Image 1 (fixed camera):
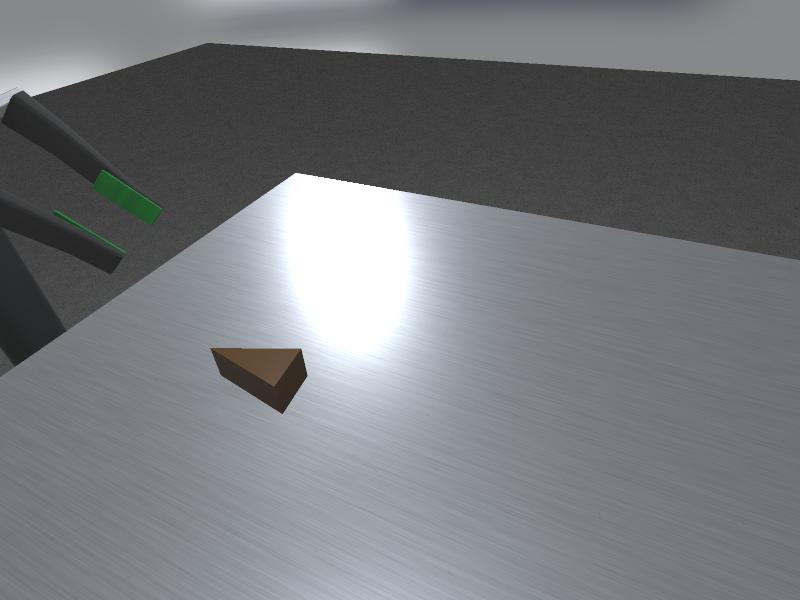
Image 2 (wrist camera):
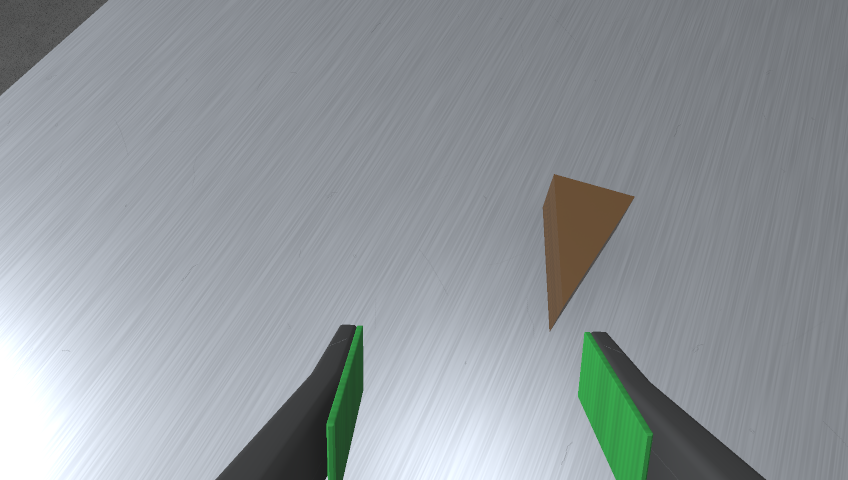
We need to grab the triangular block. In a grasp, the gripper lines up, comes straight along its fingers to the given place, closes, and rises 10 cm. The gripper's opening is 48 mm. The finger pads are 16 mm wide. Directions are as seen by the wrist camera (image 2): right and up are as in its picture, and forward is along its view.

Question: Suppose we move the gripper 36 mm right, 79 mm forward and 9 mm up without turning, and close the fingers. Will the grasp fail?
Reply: No

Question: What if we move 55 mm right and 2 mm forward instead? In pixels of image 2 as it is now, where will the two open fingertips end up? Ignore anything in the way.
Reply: [610, 356] and [825, 362]

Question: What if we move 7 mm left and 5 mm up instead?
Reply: [331, 333] and [548, 339]
